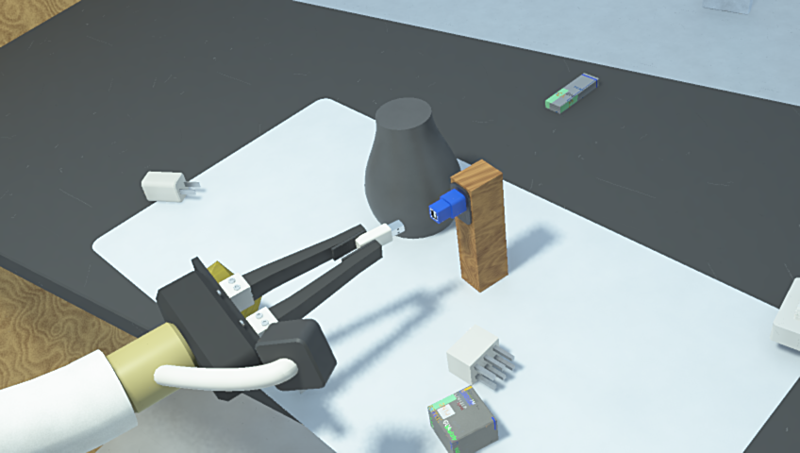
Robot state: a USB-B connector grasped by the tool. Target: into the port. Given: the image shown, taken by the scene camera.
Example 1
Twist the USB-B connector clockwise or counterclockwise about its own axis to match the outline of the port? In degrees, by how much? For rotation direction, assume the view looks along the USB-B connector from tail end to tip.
Hard to tell from this view: somewhere between 10° clockwise and 37° counterclockwise. A closer look or another angle would help.
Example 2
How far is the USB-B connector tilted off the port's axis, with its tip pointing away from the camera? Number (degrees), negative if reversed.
-3
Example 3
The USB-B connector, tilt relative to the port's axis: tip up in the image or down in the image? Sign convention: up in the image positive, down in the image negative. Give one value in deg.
-3
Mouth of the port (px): [434, 214]
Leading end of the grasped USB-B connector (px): [401, 225]
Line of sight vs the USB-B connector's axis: 71°
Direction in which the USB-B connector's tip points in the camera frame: [0.85, -0.42, 0.33]
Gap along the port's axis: 28.2 mm
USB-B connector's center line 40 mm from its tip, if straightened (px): [361, 249]
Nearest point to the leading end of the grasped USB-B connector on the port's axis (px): [406, 231]
